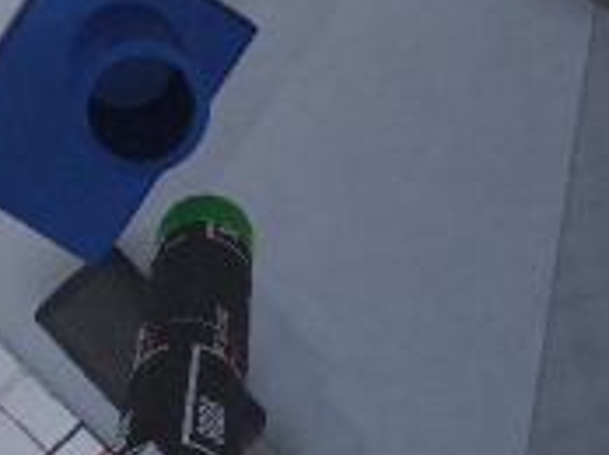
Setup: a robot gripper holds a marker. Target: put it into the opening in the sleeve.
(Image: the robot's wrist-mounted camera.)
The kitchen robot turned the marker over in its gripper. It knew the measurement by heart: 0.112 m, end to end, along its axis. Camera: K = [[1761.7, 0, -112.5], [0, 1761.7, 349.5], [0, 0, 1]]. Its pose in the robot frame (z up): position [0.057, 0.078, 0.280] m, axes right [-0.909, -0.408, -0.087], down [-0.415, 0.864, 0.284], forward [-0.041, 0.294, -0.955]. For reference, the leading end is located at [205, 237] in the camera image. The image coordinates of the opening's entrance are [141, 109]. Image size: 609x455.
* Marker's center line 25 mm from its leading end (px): [196, 308]
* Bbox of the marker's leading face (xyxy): [165, 199, 245, 275]
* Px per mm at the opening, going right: 8.0
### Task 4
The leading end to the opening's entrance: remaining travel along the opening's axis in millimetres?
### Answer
Can't tell exactly when looking along the axis: probably 0 to 9 mm. A side view would help.
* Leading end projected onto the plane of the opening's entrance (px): [203, 233]
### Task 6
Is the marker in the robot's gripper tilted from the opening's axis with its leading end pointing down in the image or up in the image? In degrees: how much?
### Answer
6° up
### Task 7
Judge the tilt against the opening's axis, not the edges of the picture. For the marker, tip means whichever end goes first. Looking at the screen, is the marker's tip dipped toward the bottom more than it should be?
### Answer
No
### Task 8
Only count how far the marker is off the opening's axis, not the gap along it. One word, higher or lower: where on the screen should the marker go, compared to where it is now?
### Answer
higher
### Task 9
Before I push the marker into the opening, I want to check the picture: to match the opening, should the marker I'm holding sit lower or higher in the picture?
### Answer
higher
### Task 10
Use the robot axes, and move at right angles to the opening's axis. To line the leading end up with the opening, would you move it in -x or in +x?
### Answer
+x
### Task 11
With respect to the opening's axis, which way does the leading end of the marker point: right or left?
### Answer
Right
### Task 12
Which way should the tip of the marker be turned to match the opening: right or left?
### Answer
Left
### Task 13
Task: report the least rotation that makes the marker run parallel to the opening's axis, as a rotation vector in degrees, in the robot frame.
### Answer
[9, -4, 0]
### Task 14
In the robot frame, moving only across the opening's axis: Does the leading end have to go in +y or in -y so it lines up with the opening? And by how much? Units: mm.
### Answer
11 mm -y
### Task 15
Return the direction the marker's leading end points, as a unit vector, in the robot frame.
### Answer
[-0.06, -0.15, -0.99]
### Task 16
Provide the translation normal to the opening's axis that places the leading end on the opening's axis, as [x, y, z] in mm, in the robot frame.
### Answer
[14.2, -11.0, 0.0]
